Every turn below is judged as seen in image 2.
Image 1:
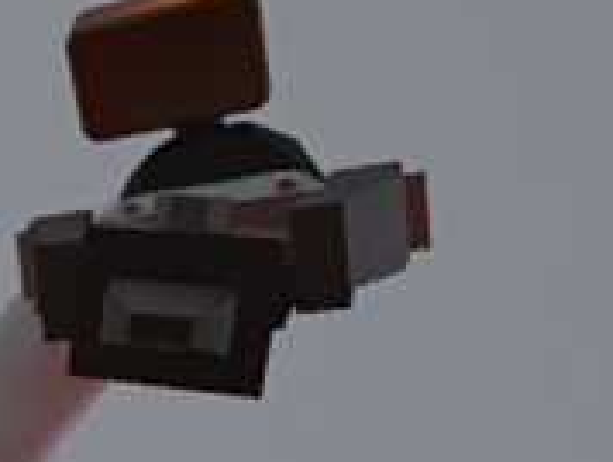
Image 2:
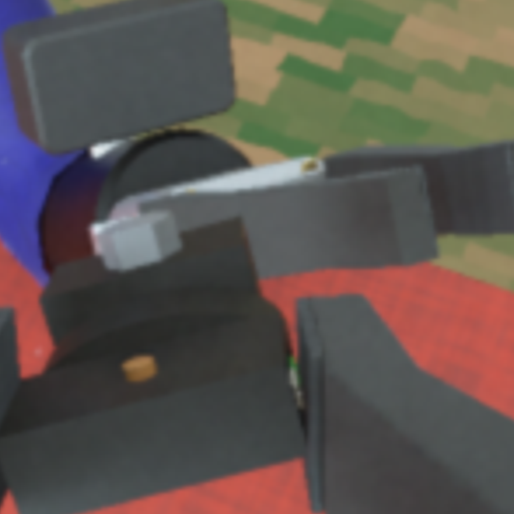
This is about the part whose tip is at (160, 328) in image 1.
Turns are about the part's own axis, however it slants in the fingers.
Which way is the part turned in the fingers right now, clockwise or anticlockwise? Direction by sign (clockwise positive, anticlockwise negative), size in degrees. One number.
-13
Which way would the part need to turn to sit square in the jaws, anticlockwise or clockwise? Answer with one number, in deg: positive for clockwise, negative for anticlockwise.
13
